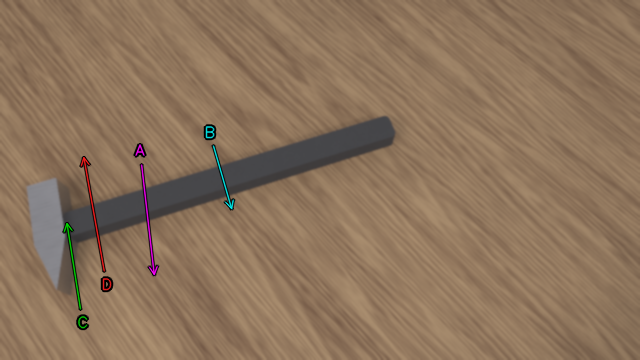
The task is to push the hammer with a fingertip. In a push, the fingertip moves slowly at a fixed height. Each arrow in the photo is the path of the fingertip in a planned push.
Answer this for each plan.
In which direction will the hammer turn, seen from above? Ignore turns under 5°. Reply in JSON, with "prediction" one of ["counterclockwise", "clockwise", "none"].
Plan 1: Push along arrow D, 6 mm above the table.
{"prediction": "counterclockwise"}
